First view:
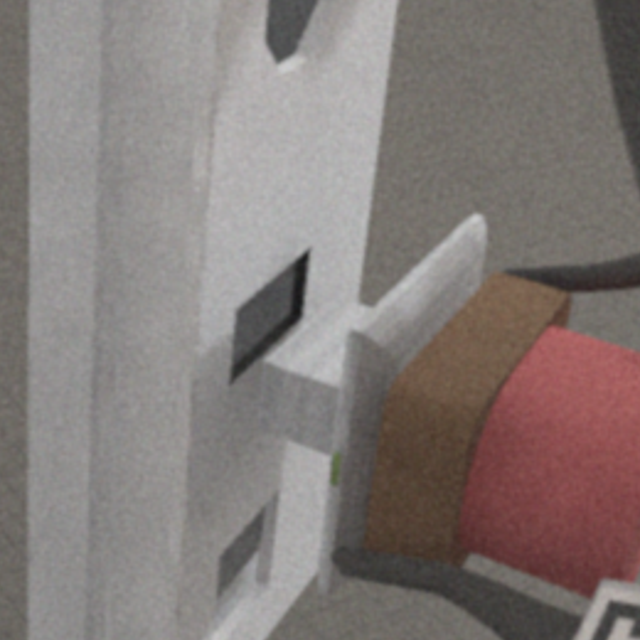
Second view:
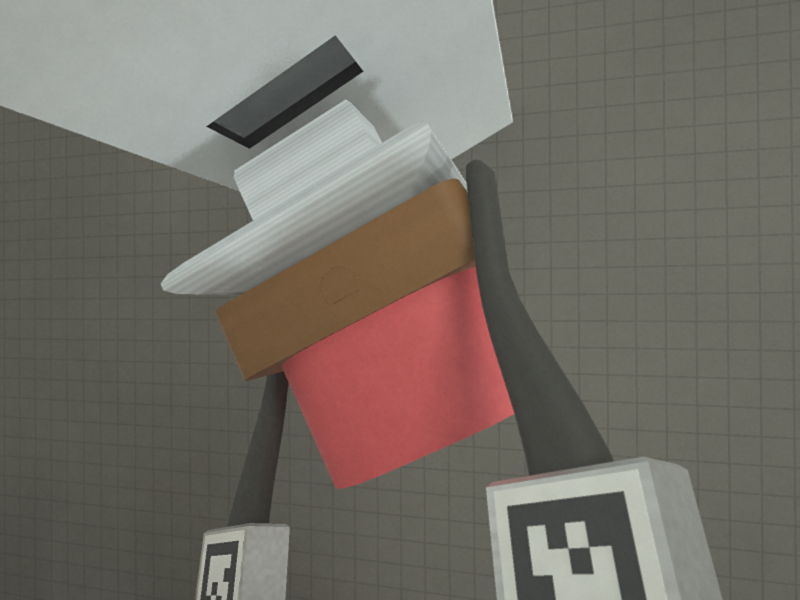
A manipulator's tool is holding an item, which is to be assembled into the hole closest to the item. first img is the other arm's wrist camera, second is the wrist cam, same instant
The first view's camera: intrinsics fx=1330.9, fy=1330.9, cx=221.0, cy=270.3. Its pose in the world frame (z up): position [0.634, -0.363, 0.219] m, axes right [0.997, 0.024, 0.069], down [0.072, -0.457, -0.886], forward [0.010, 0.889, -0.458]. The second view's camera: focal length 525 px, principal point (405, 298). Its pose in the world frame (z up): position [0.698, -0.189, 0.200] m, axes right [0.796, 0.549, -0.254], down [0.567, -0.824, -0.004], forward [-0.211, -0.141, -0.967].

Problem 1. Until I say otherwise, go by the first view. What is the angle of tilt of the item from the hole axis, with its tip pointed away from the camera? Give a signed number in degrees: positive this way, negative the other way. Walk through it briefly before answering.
If it were straight, the item would be seen about 71° from end-on
It's seen about 69° from end-on
Its tail end leans 71 - 69 = 2° toward the camera, so its tip points away from the camera
Final answer: 2
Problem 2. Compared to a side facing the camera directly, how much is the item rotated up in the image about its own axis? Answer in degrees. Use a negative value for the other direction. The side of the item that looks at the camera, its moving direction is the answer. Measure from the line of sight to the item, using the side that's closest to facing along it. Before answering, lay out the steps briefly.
Across its tip, its midline runs from (293, 390) to (300, 328)
Square to the camera, that would run from (285, 394) to (308, 325)
So it's rolled about 33° down in the image
Final answer: -33
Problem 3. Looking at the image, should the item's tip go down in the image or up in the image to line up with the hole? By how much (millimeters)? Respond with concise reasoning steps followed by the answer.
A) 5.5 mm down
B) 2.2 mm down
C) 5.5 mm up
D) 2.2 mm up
Tip at (296, 360), hole at (271, 313)
Gap along the axis ≈ 6.1 mm
Pushed straight in, it lands at (261, 348)
Its miss has a component of 35.9 px down in the image
Scale that way ≈ 6.53 px/mm
Offset = 35.9 / 6.53 = 5.5 mm
Final answer: C
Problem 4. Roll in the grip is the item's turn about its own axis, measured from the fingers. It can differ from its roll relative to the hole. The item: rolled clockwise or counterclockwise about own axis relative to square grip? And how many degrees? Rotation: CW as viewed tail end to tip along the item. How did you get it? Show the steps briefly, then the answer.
Across its tip, its midline runs from (293, 390) to (300, 328)
Square in the fingers, that would run from (301, 380) to (292, 338)
So it's rolled about 27° clockwise
Final answer: clockwise, 27°
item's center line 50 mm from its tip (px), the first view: (623, 473)
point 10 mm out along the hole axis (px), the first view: (330, 332)
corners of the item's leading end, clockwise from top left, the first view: (264, 360), (333, 299), (326, 359), (258, 424)
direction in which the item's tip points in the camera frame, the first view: [-0.86, -0.28, 0.42]
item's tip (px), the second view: (303, 145)
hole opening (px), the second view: (287, 97)
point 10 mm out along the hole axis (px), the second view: (313, 148)
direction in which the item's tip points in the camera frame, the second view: [-0.43, -0.89, 0.12]
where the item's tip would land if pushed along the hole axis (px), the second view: (288, 116)
